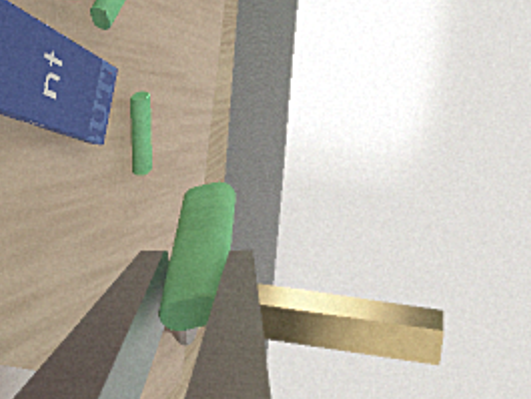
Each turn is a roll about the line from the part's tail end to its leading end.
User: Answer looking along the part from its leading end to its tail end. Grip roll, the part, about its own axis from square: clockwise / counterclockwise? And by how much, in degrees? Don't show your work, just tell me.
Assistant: Clockwise, 10.6°
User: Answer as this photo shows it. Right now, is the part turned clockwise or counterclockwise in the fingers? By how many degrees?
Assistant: Counterclockwise, 10.6°
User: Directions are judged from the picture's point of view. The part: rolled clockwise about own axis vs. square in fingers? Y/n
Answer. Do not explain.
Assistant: No
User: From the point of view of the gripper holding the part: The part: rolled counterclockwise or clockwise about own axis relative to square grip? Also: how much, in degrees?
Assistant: Counterclockwise, 10.6°
